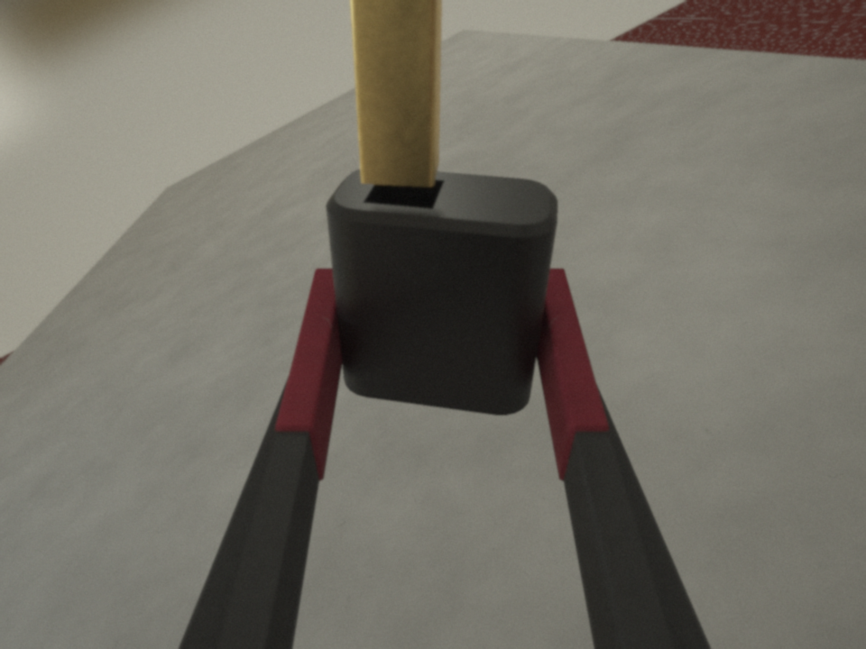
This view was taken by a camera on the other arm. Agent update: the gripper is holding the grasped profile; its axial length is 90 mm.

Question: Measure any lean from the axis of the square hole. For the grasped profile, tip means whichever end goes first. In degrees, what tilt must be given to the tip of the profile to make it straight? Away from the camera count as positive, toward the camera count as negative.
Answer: +1.9°
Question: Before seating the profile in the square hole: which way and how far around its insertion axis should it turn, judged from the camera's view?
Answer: clockwise 5.1°
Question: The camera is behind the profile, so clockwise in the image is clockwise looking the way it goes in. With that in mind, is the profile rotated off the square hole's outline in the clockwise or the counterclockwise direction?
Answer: It's rotated off in the counterclockwise direction.
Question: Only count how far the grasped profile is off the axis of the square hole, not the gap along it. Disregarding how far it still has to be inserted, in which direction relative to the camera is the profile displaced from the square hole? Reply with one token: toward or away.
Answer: toward
